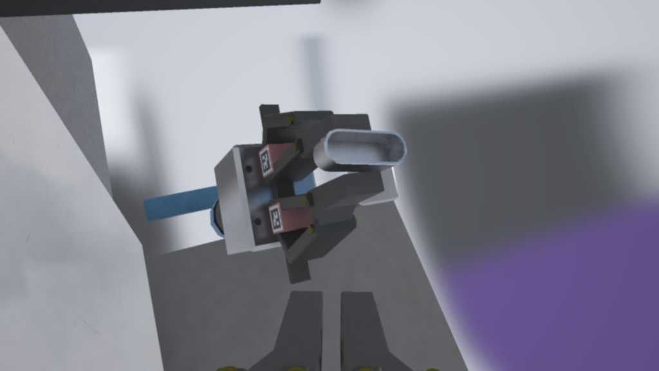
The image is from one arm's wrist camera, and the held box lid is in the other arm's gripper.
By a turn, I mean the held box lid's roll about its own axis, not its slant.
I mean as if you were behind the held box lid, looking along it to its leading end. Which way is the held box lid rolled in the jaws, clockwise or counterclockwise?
counterclockwise

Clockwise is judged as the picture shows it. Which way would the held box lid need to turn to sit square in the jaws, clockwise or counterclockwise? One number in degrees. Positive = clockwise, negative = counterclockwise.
-7.9

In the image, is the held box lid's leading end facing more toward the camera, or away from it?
toward
